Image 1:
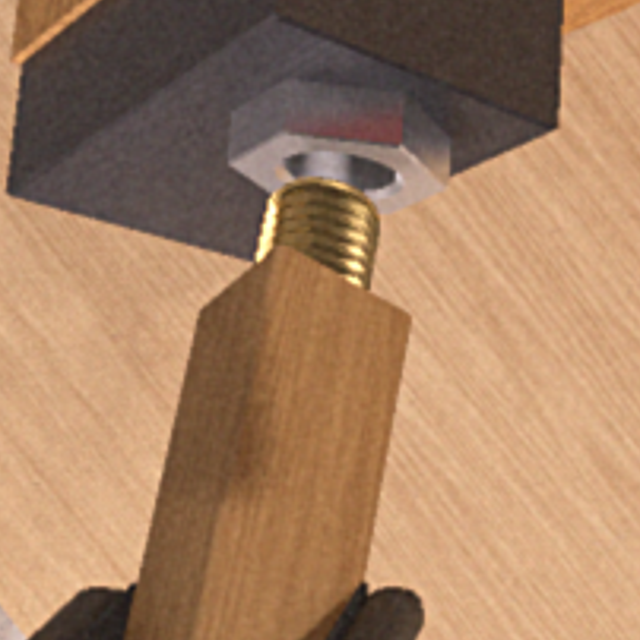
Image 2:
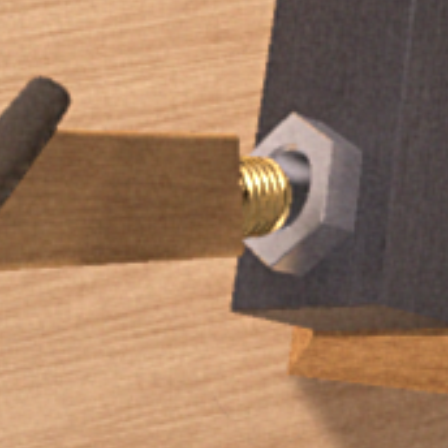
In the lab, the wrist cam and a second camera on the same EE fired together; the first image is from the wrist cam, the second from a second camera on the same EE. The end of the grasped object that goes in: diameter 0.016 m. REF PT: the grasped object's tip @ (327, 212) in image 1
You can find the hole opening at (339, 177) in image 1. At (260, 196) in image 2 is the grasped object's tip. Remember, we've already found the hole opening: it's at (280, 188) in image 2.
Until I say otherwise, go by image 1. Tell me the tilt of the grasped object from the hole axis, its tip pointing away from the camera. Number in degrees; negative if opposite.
+21
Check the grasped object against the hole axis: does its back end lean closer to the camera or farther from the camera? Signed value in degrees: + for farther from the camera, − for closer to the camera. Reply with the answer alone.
-21
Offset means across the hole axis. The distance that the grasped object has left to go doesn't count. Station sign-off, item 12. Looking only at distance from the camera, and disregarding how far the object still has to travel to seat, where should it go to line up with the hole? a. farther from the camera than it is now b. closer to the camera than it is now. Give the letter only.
a
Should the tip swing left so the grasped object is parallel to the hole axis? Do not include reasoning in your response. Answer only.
Yes
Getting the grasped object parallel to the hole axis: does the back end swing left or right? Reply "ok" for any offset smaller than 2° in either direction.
Right
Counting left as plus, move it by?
-1 mm
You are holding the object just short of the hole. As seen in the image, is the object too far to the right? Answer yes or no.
No
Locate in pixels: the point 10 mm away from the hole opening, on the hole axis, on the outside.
(335, 240)
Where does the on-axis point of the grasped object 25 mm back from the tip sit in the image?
(299, 347)
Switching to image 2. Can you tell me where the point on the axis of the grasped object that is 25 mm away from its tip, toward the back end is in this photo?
(173, 198)
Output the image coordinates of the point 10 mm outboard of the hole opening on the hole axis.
(241, 176)
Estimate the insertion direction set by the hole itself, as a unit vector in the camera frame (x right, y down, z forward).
[0.72, 0.30, 0.62]
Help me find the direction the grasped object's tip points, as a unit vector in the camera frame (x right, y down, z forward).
[0.52, 0.09, 0.85]
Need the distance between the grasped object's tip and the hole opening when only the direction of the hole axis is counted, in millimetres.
8
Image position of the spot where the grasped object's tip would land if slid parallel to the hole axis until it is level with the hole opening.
(290, 205)
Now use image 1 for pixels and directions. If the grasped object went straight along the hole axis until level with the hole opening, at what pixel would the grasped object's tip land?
(330, 162)
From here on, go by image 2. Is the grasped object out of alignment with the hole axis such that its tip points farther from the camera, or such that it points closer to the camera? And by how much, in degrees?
19° farther
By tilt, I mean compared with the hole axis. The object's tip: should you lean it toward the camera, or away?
toward
